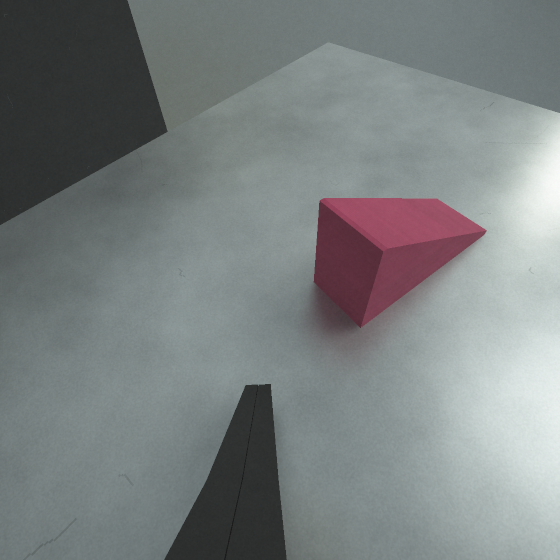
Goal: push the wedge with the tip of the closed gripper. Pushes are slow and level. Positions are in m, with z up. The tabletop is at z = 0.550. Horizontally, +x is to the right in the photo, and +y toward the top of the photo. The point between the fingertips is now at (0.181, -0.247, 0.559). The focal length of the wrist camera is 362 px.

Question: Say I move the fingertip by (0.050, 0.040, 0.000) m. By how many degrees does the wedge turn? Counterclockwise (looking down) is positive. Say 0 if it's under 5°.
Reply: 8

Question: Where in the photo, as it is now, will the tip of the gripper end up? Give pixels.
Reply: (387, 303)

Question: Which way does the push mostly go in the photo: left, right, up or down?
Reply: right
